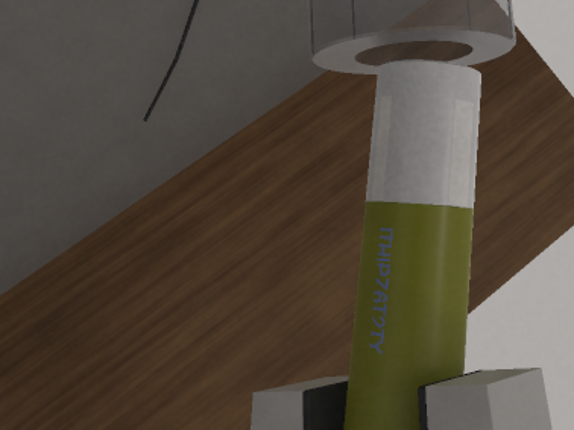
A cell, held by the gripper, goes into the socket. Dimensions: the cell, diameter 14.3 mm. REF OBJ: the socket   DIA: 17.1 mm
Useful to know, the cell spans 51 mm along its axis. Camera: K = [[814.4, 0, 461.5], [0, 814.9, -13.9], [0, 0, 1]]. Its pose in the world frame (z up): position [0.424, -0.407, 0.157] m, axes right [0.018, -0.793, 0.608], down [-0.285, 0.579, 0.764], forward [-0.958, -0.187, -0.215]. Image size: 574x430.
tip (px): (430, 69)
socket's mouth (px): (414, 54)
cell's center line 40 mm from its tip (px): (405, 386)
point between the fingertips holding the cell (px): (396, 380)
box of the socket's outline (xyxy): [354, 40, 472, 66]
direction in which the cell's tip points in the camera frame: [0.06, -0.96, 0.29]
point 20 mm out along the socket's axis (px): (424, 197)
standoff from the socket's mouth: 3.1 mm
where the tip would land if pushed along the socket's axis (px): (428, 47)
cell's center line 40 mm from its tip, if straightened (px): (454, 385)

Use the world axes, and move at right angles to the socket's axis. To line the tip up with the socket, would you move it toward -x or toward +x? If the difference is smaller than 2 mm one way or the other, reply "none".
-x

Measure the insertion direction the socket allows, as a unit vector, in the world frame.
[0.00, -0.54, -0.84]

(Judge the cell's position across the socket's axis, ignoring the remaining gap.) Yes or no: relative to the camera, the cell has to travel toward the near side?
No

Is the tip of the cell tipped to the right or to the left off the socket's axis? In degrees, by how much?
right, 9°

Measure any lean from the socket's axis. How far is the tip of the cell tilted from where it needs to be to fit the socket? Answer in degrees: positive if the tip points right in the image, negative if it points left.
+9°

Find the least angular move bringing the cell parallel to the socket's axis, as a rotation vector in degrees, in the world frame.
[9, 0, 0]
